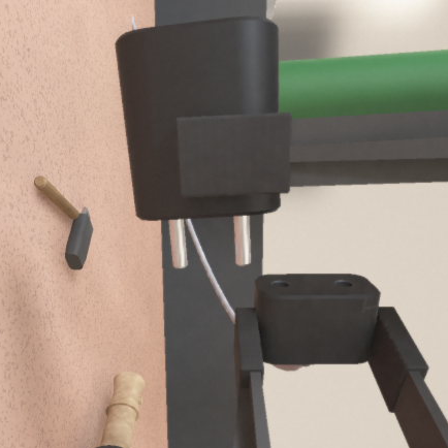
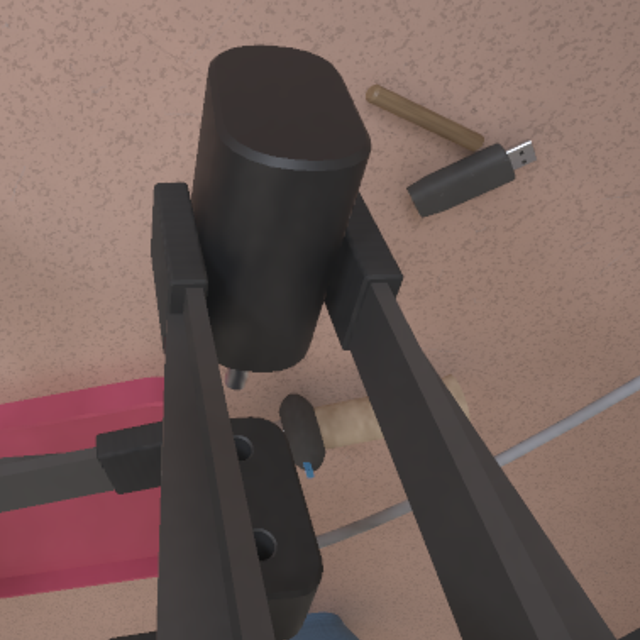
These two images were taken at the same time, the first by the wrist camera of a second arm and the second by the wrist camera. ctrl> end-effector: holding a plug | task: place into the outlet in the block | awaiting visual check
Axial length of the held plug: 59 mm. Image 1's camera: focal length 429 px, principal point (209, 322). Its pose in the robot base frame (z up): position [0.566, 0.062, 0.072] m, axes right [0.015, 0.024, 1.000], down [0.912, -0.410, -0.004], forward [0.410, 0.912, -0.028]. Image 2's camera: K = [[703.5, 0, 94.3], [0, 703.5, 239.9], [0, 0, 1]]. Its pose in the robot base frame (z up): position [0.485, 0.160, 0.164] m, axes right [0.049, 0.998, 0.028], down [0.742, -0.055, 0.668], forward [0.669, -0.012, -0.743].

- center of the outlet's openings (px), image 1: (312, 283)
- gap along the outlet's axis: 5.1 mm
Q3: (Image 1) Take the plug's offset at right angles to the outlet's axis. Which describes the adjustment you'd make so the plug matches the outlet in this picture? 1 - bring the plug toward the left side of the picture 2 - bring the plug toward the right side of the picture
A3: 2
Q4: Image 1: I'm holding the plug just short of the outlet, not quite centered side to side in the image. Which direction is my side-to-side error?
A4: Leftward.
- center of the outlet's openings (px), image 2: (248, 493)
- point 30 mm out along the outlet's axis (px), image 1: (322, 177)
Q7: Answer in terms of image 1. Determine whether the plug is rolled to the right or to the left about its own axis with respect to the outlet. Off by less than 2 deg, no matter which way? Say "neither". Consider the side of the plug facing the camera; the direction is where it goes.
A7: left
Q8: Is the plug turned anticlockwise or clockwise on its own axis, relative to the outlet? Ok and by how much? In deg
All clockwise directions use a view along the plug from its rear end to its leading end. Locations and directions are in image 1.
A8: clockwise, 7 deg
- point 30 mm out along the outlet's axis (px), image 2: (267, 399)
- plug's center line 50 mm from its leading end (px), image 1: (198, 76)
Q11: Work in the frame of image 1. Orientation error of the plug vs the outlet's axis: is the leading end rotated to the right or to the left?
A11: right
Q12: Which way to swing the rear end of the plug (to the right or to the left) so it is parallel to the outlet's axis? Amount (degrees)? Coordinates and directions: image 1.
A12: right, 4 deg
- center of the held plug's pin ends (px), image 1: (211, 265)
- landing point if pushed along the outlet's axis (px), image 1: (211, 281)
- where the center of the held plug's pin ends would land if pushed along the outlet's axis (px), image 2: (229, 363)
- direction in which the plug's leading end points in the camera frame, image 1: [0.07, 0.94, 0.34]
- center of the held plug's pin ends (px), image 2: (230, 348)
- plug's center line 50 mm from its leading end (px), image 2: (273, 144)
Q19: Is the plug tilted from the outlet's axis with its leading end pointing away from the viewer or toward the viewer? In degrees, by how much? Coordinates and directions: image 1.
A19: toward, 4 deg
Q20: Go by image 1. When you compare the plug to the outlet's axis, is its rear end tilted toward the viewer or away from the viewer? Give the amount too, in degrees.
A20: away, 4 deg
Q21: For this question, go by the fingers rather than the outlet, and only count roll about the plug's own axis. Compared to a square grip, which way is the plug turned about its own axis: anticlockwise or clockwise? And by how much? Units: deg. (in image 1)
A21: clockwise, 5 deg
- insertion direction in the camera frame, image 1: [0.01, 0.91, 0.41]
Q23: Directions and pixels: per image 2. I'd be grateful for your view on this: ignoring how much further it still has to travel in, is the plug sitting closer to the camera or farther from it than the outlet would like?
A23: farther
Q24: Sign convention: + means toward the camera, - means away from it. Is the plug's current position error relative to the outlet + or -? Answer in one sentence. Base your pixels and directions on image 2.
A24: The error is -.
